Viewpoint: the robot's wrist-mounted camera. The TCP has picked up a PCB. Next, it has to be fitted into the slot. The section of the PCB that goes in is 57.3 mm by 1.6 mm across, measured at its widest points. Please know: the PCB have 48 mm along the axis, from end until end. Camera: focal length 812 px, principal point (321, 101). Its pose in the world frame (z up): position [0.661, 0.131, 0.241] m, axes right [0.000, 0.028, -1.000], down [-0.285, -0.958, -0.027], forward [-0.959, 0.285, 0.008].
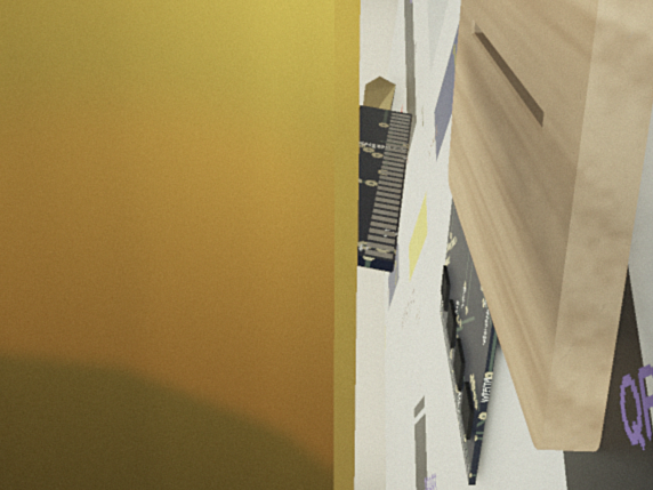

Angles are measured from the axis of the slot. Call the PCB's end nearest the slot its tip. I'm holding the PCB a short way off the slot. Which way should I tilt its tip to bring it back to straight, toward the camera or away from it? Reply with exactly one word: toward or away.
away
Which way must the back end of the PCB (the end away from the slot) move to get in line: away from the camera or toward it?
Toward it
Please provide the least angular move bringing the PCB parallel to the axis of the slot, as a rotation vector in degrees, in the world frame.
[9, 2, 0]
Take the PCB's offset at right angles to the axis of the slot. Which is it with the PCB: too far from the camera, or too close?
Too close to the camera, 4.3 mm.
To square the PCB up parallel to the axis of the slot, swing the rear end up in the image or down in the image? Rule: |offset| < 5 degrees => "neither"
Down
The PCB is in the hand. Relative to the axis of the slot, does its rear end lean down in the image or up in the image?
Up
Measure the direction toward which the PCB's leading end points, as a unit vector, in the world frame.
[0.04, -0.16, -0.99]
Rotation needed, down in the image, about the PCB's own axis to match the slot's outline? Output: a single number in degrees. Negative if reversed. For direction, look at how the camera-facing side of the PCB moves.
-1
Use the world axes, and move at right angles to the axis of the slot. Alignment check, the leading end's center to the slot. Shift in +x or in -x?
+x
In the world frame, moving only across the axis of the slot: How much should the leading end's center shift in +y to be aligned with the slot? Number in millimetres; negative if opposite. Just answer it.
19.3
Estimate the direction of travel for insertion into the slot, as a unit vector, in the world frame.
[0.00, 0.00, -1.00]
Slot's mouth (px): (499, 65)
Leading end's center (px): (405, 177)
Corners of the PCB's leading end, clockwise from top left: (412, 115), (395, 259), (393, 269), (411, 123)
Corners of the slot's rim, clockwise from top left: (472, 21), (542, 114), (540, 130), (471, 32)
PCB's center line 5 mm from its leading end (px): (374, 171)
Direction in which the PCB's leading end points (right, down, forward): [0.98, 0.17, -0.09]
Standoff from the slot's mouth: 15.8 mm
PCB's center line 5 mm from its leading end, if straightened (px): (373, 176)
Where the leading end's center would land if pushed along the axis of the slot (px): (502, 180)
